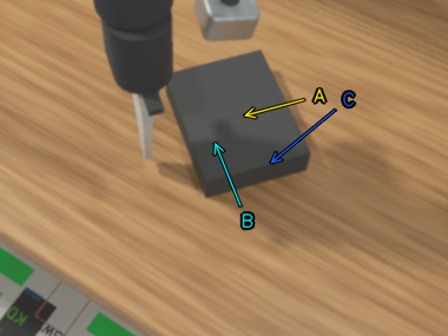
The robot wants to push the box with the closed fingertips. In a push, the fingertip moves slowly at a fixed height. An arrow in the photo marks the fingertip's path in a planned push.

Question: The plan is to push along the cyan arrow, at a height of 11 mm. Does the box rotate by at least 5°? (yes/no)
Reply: yes
